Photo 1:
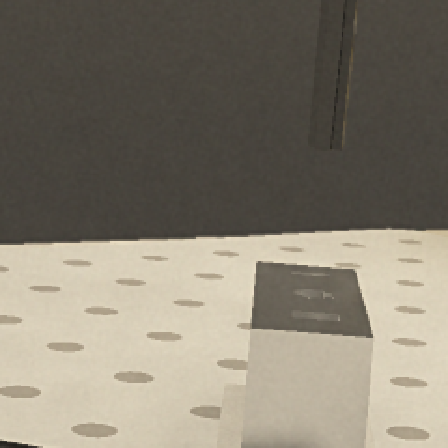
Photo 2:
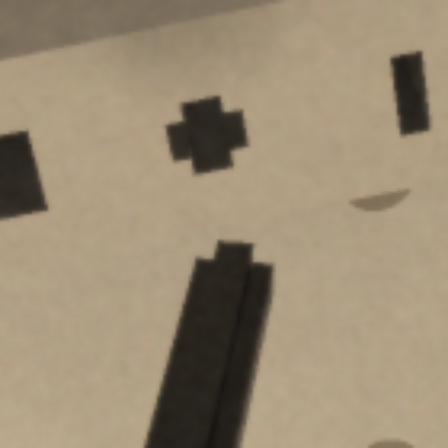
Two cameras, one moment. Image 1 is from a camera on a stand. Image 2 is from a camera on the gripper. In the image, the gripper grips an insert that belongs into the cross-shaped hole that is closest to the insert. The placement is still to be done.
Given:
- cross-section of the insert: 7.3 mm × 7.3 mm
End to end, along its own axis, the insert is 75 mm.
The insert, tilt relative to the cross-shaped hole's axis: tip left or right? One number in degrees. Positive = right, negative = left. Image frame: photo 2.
+11
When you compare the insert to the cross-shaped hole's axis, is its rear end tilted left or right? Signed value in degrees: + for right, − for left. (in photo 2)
-11
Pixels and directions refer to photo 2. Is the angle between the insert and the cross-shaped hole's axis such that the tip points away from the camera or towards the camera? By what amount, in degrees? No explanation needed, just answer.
Towards, 1 deg
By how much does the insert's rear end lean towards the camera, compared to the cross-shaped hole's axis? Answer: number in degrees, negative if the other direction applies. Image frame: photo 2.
-1
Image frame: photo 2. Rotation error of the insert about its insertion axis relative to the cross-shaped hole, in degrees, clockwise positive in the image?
+12
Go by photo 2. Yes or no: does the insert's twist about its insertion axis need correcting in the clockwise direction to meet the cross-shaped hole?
No
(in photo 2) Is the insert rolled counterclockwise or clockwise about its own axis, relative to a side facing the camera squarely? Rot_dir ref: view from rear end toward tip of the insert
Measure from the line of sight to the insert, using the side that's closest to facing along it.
Counterclockwise
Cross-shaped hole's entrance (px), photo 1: (313, 293)
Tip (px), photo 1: (325, 147)
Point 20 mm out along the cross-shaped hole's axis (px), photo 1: (321, 200)
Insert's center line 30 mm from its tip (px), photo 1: (339, 10)
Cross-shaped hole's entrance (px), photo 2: (207, 135)
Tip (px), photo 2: (235, 275)
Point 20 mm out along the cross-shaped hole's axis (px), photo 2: (217, 221)
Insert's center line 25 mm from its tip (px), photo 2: (197, 428)
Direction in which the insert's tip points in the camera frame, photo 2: [0.17, -0.64, 0.75]
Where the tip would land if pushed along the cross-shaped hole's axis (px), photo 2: (216, 134)
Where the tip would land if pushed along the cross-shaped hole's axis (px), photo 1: (313, 292)
